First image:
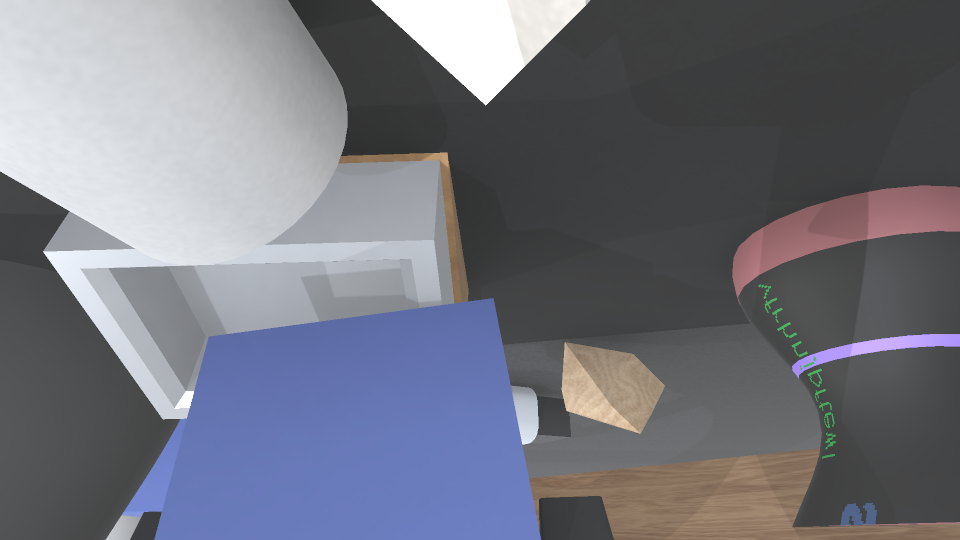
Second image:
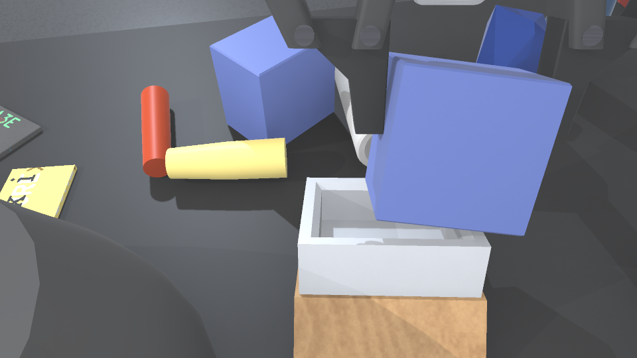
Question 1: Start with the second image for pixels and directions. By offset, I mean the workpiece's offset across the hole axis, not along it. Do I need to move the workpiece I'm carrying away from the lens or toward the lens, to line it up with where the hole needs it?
I need to move it away from the lens.
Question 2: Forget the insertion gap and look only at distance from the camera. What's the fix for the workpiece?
Move it away from the camera.
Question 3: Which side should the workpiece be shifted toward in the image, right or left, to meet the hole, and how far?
Left, 14.3 mm
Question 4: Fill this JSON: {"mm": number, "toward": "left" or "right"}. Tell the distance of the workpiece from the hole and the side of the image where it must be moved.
{"mm": 14.3, "toward": "left"}
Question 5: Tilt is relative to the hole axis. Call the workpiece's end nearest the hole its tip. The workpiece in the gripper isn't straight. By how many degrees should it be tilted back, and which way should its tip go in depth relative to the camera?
6°, tip away from the camera
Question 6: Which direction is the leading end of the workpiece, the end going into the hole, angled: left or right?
left
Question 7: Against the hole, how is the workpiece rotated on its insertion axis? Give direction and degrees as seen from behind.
Anticlockwise 2°
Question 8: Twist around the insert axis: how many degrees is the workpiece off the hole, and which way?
2°, counterclockwise
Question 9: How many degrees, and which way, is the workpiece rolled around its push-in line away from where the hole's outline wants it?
2° counterclockwise.
